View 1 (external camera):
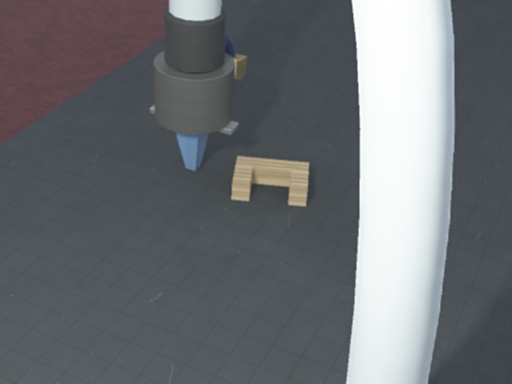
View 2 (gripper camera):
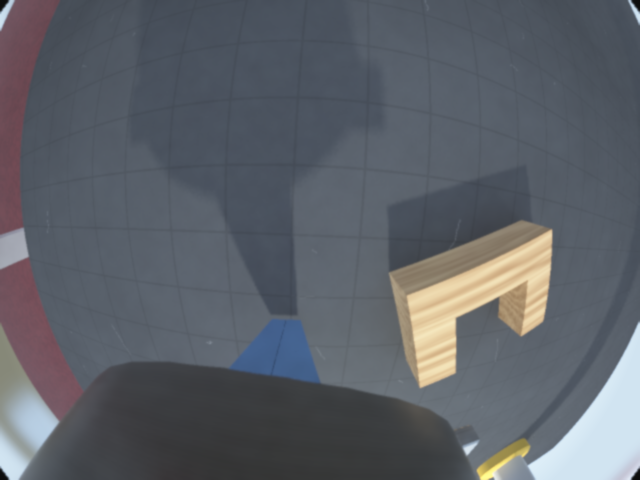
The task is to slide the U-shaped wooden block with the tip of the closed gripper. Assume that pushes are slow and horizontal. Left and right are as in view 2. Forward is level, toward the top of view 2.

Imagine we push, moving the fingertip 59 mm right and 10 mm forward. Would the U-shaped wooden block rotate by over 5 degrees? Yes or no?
No

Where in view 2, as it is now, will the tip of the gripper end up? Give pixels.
[422, 303]

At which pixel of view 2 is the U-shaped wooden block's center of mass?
[481, 293]

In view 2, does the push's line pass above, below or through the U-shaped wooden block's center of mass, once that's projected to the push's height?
Through it
